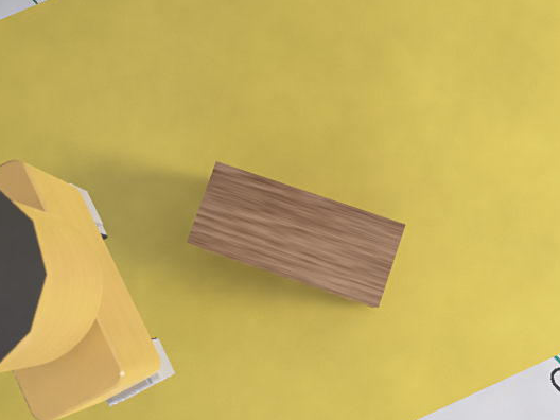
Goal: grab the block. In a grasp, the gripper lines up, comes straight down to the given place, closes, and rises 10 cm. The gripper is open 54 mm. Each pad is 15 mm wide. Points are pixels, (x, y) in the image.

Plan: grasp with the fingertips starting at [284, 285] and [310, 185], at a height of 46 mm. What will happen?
It's held firmly, and lifts cleanly.
